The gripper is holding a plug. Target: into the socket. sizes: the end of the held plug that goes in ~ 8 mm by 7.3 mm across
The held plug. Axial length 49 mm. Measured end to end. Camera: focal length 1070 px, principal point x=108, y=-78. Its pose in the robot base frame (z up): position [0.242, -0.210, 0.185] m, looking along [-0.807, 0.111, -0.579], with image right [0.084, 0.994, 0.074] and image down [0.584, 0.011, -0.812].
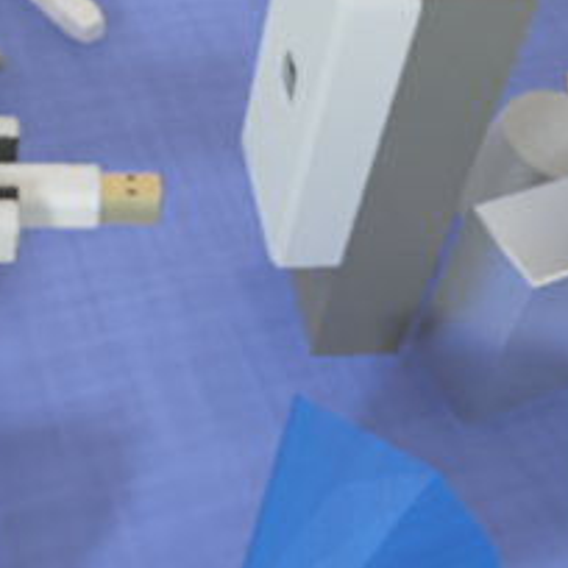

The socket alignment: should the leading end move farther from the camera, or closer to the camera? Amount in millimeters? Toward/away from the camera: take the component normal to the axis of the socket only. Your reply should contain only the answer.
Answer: Closer, 8.0 mm
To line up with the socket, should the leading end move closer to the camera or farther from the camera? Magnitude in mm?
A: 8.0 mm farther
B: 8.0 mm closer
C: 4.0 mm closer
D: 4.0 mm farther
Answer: B
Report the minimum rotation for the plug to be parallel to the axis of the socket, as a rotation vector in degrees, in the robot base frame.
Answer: [0, 0, 3]
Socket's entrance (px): x=289, y=74
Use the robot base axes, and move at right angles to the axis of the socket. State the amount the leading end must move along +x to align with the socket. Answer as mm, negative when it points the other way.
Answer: -12.0
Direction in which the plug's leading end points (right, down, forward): [1.00, 0.03, 0.07]
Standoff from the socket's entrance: 26.0 mm
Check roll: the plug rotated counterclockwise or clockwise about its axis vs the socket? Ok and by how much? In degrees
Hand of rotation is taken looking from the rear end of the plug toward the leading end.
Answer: Unclear from this view: probably between 19° clockwise and 13° counterclockwise. A closer look or another angle would help.
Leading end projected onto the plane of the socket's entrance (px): x=283, y=195
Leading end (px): x=157, y=197
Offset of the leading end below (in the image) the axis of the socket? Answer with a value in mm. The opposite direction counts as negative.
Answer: 23.9
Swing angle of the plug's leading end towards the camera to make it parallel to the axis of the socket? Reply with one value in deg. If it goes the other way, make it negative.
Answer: -2
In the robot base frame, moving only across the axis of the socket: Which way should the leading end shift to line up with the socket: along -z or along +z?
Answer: +z
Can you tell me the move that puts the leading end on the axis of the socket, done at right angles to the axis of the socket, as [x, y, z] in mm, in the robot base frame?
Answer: [-12.0, 0.0, 22.2]
